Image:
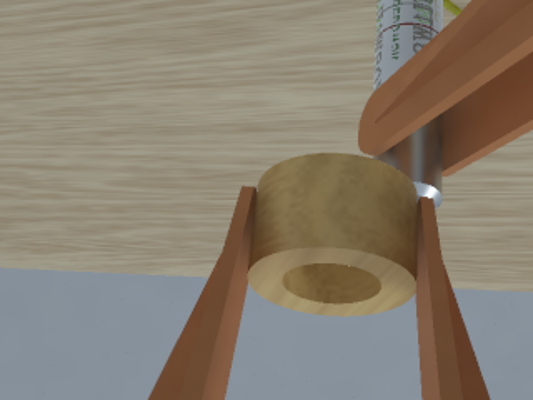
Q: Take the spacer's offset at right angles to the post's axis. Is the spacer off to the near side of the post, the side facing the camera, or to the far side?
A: near

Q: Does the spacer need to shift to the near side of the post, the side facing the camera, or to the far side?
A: far

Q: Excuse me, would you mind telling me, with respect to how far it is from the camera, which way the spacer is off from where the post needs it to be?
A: Too near the camera

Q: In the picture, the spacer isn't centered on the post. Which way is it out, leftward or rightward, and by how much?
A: Leftward, 14.9 mm

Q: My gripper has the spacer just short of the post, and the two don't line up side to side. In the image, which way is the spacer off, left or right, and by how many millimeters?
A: Left, 14.9 mm
